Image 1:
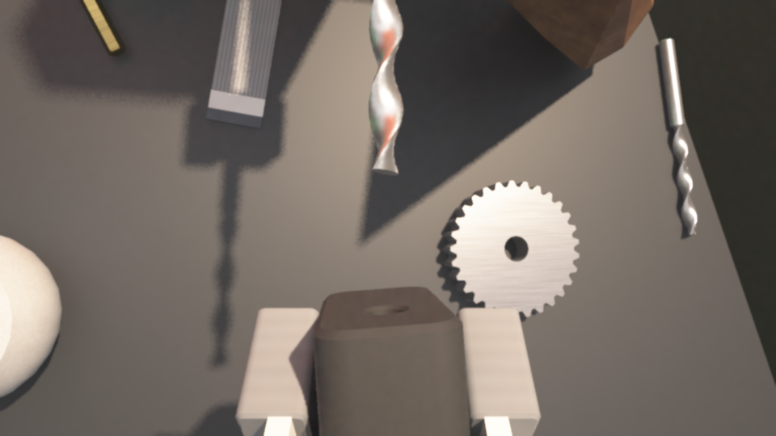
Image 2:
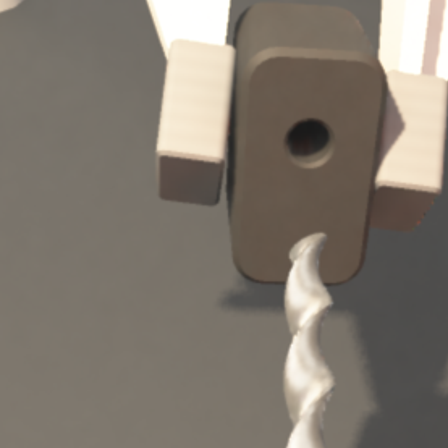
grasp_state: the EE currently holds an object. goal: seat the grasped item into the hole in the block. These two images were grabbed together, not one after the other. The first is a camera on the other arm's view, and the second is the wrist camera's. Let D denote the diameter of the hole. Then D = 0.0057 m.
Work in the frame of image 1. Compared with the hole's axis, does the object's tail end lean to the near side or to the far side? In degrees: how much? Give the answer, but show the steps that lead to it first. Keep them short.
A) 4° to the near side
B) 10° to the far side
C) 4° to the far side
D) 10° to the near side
If it were straight, the object would be seen about 94° from end-on
It's seen about 104° from end-on
Its tail end leans 104 - 94 = 10° to the far side, so its leading end points to the near side
Final answer: B
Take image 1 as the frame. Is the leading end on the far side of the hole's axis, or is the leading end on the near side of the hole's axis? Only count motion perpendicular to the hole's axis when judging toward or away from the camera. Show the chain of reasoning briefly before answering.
Image 1: leading end at [385, 172], hole at [385, 309]
Image 2: leading end at [308, 246], hole at [309, 143]
Let g be the gap along the axis, d the offset away from image 1's camera, and s the offset to the right in image 1
s ≈ 1.4 mm
In image 1 it looks 19.9 mm out along the axis: 0.98 g + 0.18 d = 19.9
In image 2 it looks 11.0 mm out along the axis: 0.36 g + 0.85 d - 0.38 s = 11.0
Solving: g = 19.3 mm, d = 5.4 mm
Final answer: far side
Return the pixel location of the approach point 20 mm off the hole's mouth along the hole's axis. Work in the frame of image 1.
[375, 163]
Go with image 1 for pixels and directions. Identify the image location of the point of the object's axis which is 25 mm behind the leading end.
[386, 14]
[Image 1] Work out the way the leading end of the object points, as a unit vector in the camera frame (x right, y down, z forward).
[0.00, 0.99, -0.15]
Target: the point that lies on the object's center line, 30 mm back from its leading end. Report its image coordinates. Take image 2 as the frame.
[310, 427]
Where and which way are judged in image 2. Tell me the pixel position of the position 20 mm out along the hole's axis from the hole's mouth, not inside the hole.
[328, 207]
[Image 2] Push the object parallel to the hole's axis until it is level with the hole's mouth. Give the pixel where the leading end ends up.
[293, 182]
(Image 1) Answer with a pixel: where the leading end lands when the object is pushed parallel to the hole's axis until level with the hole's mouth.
[394, 302]
